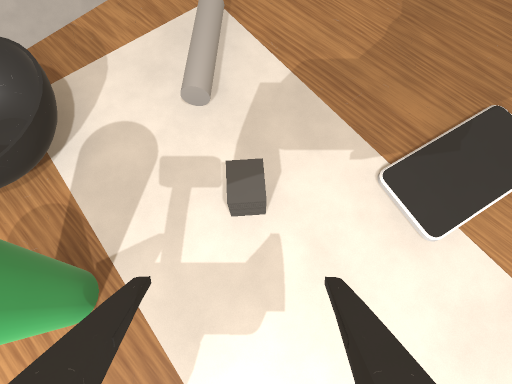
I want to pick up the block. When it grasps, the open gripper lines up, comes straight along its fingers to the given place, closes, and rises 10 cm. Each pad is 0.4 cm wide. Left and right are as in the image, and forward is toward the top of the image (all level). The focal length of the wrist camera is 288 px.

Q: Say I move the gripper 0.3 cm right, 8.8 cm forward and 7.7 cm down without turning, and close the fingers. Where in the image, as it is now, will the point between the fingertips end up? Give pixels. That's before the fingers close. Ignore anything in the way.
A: [250, 175]

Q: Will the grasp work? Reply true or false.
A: true
